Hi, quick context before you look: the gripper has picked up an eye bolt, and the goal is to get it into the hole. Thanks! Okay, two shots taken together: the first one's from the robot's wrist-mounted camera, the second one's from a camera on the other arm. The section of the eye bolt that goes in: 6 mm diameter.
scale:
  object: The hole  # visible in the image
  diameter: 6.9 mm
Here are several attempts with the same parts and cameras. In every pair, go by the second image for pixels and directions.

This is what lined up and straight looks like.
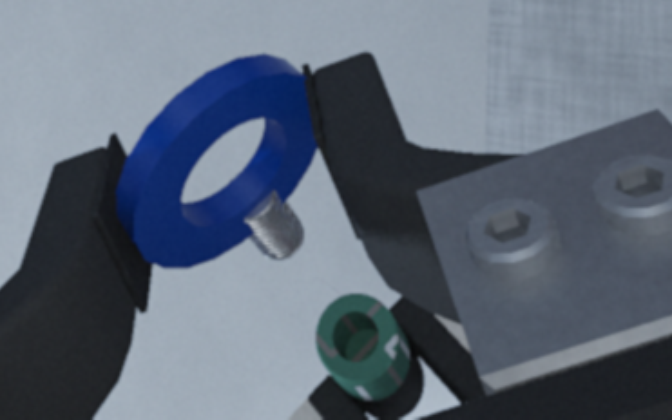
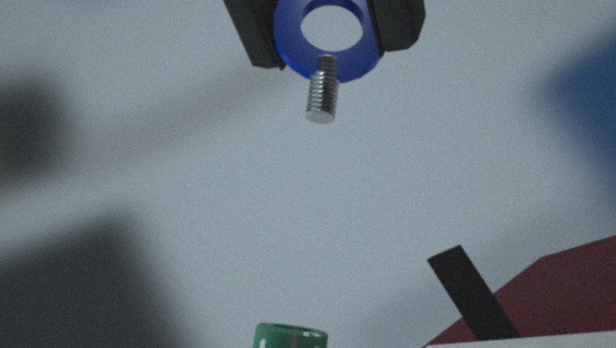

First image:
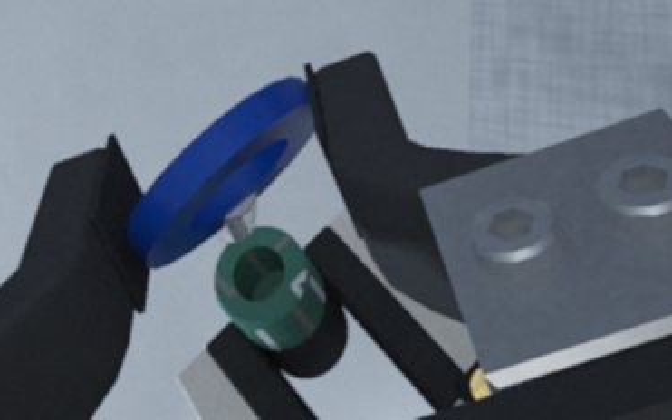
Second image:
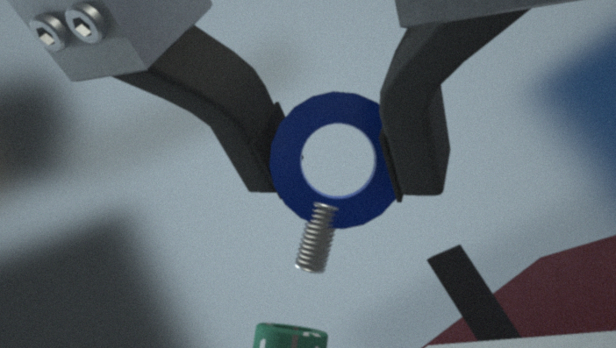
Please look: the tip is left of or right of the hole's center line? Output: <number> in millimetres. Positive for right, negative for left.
1.6

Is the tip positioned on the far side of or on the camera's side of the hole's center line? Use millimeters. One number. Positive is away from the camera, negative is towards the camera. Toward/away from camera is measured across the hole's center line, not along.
2.2

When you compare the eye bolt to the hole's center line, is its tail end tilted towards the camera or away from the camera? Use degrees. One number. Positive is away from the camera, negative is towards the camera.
-19.9
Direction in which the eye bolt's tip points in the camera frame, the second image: [-0.25, 0.96, 0.10]
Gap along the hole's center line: 10.5 mm

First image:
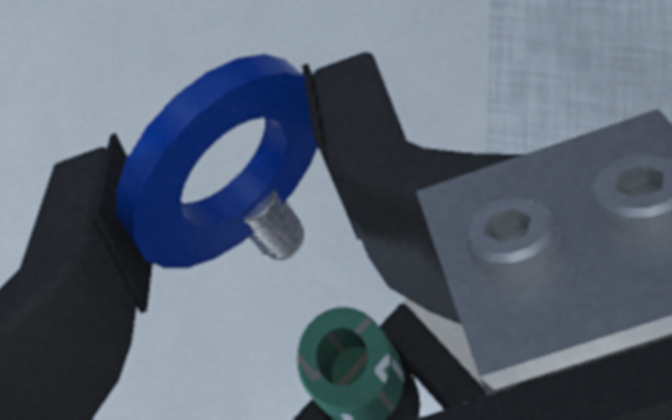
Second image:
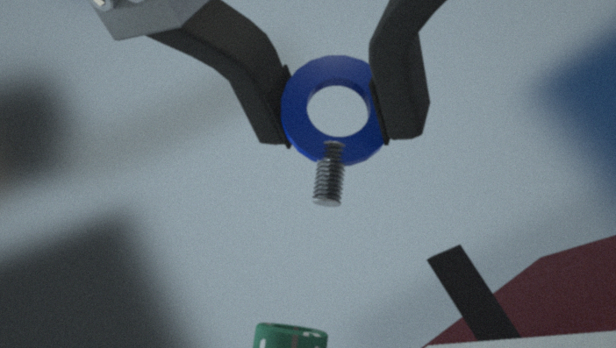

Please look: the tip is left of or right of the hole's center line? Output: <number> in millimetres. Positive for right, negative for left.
3.4

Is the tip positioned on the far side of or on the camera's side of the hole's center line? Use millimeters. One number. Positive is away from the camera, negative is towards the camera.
6.1

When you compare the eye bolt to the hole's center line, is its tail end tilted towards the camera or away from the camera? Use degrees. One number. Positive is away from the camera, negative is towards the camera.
0.0
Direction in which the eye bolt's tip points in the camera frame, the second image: [-0.13, 0.96, -0.25]
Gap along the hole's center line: 23.5 mm

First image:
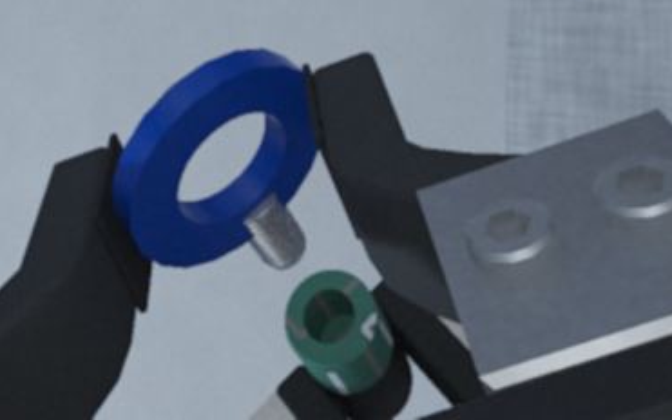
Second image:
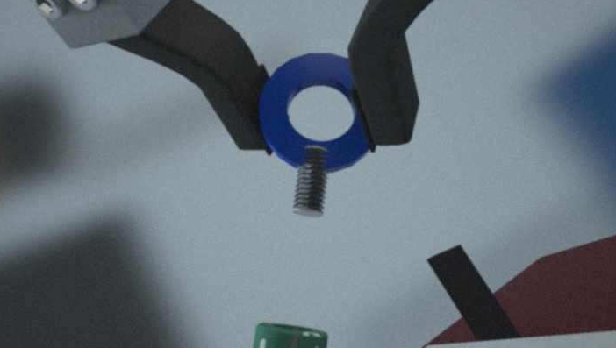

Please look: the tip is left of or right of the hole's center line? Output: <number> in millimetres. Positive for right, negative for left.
0.1

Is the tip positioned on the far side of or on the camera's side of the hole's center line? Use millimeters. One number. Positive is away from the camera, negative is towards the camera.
0.1

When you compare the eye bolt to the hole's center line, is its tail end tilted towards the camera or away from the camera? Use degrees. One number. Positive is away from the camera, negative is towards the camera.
0.0
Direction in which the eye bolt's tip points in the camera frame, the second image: [-0.13, 0.96, -0.25]
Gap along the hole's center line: 20.0 mm

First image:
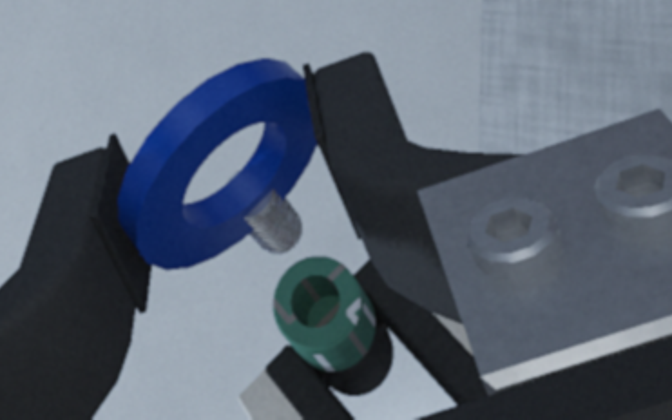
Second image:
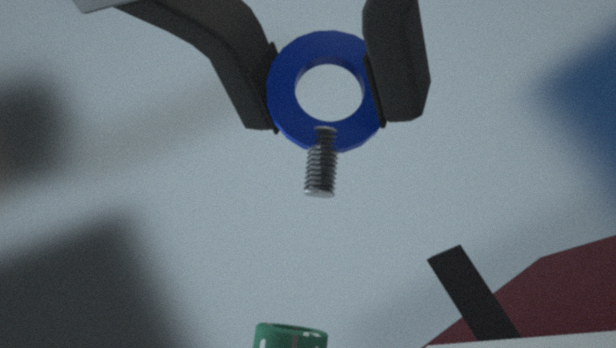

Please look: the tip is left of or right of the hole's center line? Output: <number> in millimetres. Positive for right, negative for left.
1.6

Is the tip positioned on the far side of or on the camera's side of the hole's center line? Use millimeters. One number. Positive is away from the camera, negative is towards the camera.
-0.9

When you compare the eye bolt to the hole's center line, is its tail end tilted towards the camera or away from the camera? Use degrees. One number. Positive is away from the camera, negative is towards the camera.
-3.2
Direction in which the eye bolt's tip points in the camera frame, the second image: [-0.10, 0.98, -0.19]
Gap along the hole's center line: 23.5 mm

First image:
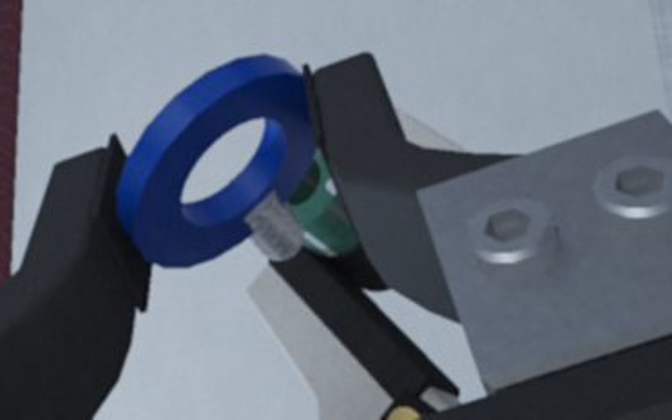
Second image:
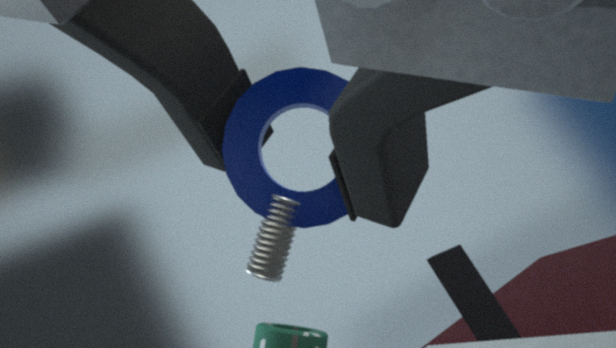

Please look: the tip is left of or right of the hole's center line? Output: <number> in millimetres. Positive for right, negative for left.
-5.8

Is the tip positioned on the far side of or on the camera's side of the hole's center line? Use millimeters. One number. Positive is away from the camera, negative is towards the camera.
-10.3

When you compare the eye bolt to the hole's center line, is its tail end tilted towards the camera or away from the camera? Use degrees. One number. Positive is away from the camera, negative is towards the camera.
-14.3
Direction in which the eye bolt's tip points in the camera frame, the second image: [-0.30, 0.95, 0.00]
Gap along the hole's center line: 7.9 mm
